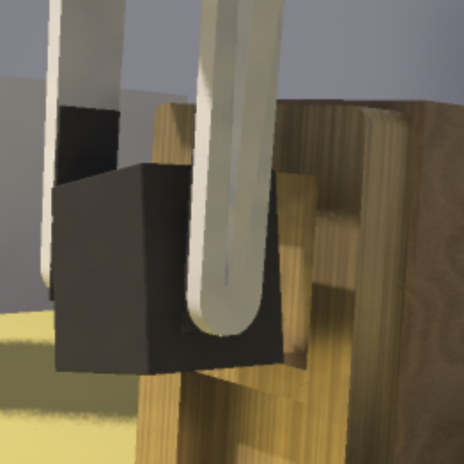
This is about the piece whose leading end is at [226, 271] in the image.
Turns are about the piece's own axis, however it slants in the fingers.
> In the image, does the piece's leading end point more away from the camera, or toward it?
Away
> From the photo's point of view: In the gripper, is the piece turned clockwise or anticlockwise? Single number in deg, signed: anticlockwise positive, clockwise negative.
+10
